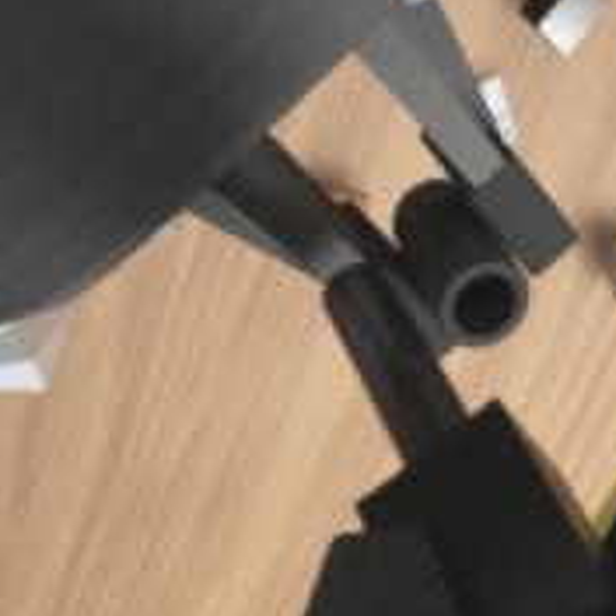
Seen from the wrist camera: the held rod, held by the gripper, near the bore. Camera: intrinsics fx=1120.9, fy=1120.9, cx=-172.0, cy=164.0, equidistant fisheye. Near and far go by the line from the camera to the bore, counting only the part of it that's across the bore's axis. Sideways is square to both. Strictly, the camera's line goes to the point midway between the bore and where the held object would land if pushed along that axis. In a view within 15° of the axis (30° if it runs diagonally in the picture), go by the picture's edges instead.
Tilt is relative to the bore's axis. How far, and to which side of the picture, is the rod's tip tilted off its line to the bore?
4° to the left
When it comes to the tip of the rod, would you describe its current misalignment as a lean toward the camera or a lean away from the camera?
Toward
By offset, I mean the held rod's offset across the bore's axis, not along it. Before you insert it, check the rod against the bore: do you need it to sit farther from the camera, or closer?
Farther
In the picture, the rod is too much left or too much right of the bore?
Too much left
